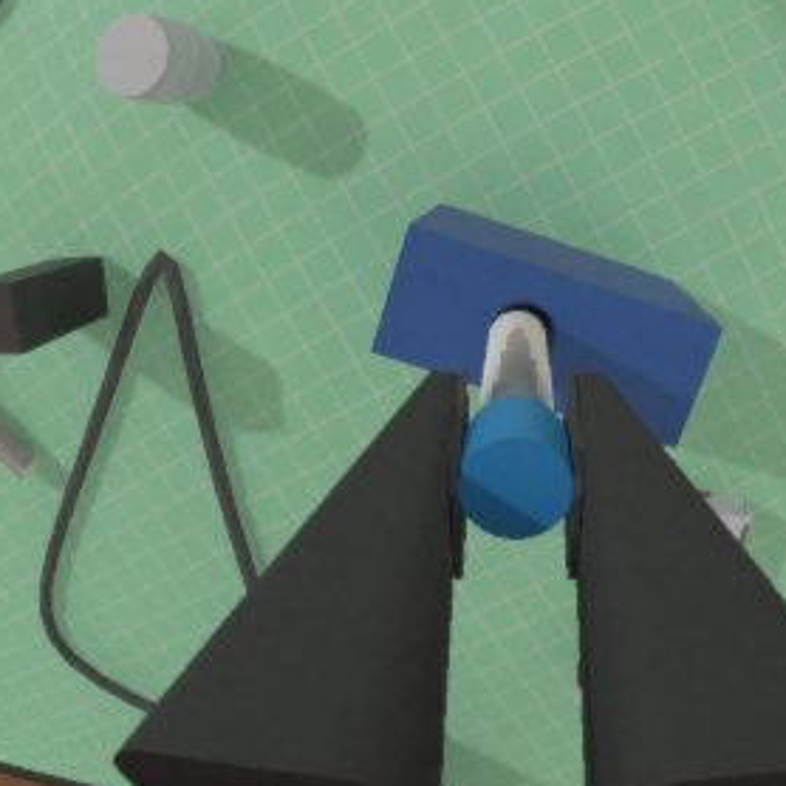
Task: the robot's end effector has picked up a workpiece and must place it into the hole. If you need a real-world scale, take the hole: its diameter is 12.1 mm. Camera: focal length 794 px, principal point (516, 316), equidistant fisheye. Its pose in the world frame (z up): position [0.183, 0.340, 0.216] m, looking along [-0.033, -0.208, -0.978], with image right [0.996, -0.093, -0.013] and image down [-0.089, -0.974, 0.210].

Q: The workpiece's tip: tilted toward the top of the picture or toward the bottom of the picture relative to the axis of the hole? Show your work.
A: Tip at (517, 338)
50 mm back along its center line: (516, 431)
If it were straight, that would be at (512, 422)
The difference has a component of 9.6 px toward the bottom of the picture
At about 6.65 px/mm, that's 9.6 / 6.65 = 1.4 mm
Its rear end leans asin(1.4 / 50) = 2° that way, so its tip points toward the top of the picture
=> up
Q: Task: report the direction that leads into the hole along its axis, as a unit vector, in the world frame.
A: [0.00, 0.00, -1.00]
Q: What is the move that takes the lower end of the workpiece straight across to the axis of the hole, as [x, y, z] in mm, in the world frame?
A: [1.4, 0.5, 0.0]
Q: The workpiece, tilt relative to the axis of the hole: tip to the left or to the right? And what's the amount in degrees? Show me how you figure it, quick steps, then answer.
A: Tip at (517, 338)
50 mm back along its center line: (516, 431)
If it were straight, that would be at (512, 422)
The difference has a component of 3.4 px to the right
At about 7.1 px/mm, that's 3.4 / 7.1 = 0.5 mm
Its rear end leans asin(0.5 / 50) = 1° that way, so its tip points to the left
=> left, 1°
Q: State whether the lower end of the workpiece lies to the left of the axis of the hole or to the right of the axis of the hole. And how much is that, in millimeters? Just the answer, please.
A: left, 1.3 mm
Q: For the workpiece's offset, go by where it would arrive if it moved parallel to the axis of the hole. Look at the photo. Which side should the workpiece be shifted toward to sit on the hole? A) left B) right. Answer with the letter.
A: B
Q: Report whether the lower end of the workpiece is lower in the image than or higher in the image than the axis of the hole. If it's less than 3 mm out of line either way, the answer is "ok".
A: ok
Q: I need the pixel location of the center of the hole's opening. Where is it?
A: (523, 333)
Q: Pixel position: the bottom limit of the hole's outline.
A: (523, 362)
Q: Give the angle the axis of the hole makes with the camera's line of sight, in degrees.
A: 13°
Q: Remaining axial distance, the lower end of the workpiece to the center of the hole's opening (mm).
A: Can't tell exactly when looking along the axis: roughly 0 to 4 mm. A look from the side would help.
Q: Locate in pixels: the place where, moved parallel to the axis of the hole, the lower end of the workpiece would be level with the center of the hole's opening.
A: (517, 336)
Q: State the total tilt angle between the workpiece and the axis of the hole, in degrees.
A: 2°
